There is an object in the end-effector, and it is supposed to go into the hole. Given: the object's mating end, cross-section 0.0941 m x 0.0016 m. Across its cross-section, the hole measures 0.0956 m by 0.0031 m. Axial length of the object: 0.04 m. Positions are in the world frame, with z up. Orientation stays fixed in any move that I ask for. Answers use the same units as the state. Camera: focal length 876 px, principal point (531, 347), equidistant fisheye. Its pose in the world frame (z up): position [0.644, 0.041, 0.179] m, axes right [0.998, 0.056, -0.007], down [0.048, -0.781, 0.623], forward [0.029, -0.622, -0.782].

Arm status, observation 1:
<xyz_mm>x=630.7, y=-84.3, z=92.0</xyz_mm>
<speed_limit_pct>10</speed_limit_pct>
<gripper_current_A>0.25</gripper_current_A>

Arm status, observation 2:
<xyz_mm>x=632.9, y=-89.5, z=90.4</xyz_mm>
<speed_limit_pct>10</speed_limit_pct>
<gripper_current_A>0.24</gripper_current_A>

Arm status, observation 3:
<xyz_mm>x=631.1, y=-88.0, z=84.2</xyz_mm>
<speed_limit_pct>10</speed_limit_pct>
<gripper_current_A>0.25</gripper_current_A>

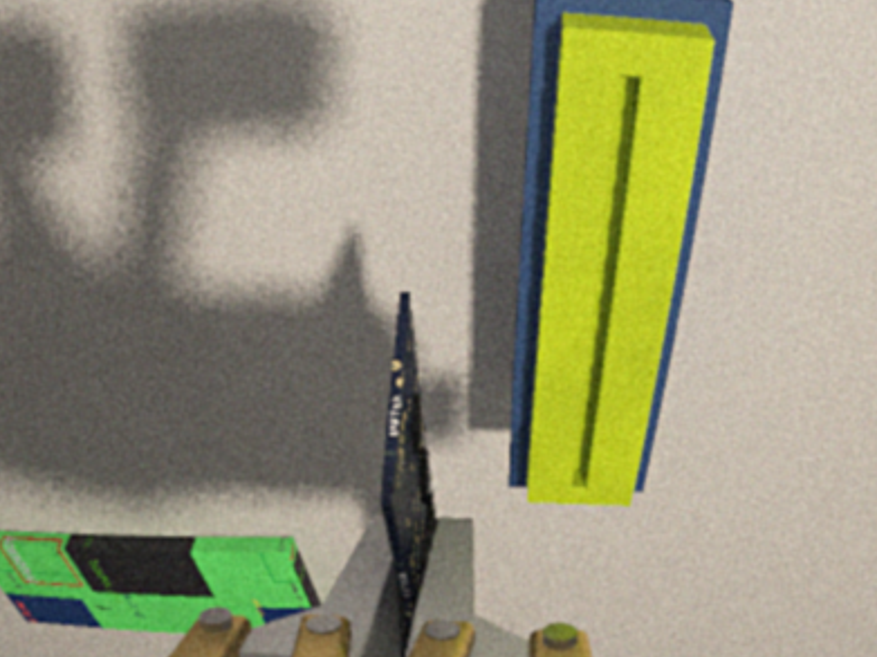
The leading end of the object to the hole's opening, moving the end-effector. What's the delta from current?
x=32.0, y=28.3, z=-14.6
